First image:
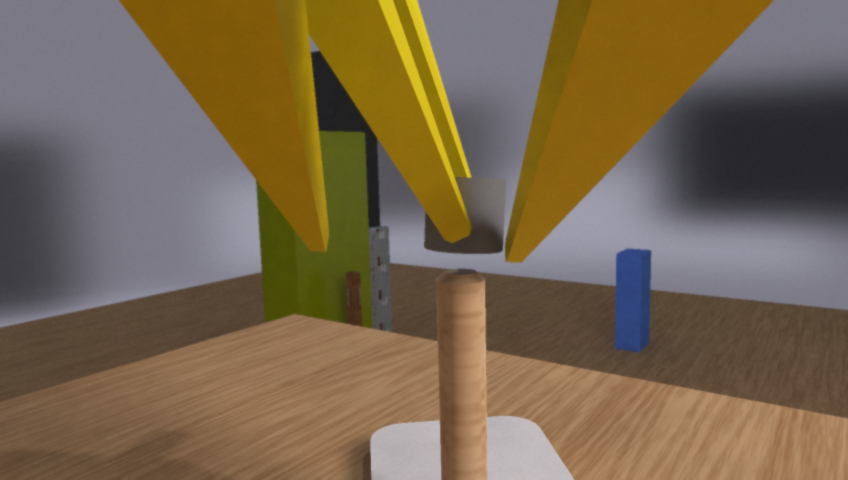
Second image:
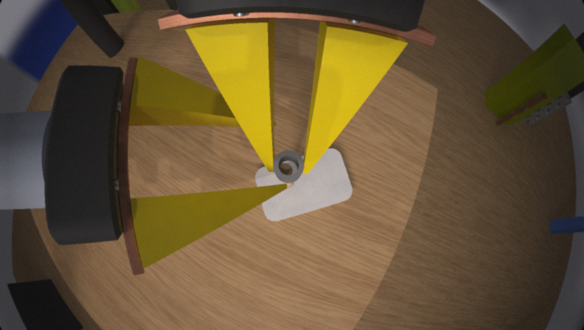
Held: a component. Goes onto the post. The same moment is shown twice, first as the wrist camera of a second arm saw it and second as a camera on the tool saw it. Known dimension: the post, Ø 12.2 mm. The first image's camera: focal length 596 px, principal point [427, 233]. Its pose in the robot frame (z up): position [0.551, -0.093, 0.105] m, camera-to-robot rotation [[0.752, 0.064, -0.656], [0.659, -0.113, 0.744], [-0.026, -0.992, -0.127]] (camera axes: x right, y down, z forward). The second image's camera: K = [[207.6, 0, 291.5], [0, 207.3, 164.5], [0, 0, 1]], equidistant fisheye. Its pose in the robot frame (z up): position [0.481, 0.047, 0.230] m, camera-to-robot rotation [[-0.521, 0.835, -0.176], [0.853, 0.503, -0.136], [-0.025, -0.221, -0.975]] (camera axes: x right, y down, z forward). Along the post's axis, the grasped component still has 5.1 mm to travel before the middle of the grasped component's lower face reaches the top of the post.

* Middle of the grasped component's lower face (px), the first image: [463, 249]
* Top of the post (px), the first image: [460, 271]
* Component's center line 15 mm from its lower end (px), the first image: [465, 190]
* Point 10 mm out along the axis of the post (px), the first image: [459, 232]
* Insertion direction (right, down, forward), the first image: [0.03, 0.99, 0.13]
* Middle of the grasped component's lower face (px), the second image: [288, 169]
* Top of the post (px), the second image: [284, 170]
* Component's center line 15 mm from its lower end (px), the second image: [288, 166]
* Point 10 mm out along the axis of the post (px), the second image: [283, 167]
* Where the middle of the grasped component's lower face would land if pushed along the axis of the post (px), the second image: [288, 170]
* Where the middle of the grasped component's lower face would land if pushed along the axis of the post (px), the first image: [463, 269]
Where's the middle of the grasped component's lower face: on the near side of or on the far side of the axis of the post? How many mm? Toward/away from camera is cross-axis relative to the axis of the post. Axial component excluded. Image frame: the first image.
Far side, 3 mm
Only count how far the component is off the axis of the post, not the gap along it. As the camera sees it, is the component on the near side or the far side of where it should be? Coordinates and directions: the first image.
the far side
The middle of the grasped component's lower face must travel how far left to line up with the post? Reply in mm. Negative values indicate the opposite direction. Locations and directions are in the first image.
1
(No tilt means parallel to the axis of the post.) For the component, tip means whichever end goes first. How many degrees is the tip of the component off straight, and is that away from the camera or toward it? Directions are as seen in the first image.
3°, toward the camera
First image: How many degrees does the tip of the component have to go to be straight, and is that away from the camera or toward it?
3°, away from the camera
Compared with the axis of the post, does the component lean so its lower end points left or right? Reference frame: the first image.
Left
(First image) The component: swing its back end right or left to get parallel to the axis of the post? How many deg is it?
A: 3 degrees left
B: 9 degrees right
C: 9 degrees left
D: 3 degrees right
A
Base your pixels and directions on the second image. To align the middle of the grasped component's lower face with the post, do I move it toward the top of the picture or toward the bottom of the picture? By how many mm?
0 mm
